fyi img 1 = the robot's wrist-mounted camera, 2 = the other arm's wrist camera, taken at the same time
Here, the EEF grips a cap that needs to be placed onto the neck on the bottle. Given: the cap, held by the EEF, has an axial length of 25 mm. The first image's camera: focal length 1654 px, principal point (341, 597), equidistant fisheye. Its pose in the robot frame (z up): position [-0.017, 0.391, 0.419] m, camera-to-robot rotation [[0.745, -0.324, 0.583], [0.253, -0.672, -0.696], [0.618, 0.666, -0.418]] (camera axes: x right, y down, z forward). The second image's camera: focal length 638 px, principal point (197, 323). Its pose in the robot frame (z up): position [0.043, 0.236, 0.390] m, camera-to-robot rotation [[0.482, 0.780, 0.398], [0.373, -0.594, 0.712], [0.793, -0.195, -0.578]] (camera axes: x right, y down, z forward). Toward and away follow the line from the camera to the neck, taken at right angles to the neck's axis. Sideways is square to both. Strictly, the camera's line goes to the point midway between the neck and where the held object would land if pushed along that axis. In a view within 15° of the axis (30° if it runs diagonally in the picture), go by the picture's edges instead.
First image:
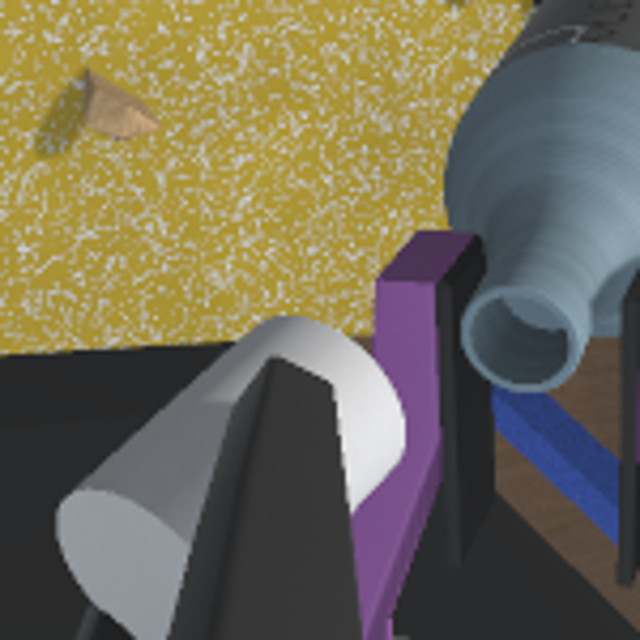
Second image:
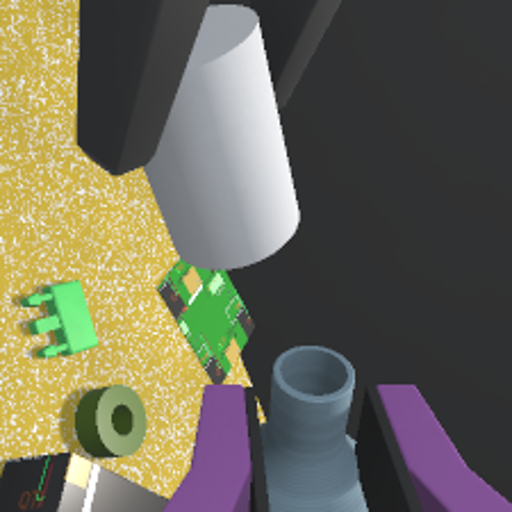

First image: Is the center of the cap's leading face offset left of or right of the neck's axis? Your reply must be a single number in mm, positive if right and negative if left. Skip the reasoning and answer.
-12.7
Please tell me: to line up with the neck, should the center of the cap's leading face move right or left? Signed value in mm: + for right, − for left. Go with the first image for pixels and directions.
+12.7
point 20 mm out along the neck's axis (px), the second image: (329, 256)
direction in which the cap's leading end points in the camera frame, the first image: [0.56, -0.62, 0.55]
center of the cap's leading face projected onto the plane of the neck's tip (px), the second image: (232, 347)
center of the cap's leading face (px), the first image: (323, 397)
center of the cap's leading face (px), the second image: (235, 228)
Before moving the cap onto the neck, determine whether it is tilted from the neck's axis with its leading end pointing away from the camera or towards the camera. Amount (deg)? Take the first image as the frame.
11.6° towards
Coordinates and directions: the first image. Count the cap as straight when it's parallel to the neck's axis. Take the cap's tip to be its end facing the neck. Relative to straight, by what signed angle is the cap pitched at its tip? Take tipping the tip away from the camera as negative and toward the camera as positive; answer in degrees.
+11.6°
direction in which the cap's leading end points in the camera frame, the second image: [0.28, 0.69, 0.67]
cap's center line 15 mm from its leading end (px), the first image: (218, 501)
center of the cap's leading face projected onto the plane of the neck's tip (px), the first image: (398, 282)
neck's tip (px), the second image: (313, 371)
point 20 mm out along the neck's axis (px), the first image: (461, 457)
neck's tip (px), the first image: (519, 341)
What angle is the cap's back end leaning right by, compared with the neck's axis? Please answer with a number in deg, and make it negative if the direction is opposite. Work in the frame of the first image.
-10.9
